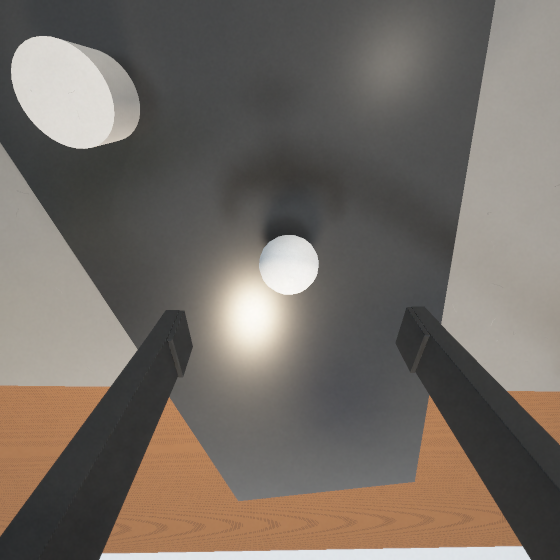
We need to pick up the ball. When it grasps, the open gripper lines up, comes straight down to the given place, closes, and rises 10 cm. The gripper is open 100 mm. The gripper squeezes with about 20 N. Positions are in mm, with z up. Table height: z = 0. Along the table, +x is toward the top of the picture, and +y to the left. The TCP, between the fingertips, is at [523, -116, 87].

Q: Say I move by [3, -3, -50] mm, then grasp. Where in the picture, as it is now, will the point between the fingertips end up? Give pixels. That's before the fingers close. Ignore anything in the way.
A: [295, 268]

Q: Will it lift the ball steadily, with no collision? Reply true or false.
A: false

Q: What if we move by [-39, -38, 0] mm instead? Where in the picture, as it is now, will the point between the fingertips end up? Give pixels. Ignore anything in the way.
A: [361, 378]

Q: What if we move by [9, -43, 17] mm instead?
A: [405, 338]

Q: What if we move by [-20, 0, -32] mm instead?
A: [290, 316]

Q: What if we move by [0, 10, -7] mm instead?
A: [274, 318]

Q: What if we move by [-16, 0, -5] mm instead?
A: [294, 344]

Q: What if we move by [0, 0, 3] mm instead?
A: [296, 331]

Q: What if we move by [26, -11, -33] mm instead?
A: [314, 246]

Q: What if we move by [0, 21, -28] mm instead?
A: [253, 293]
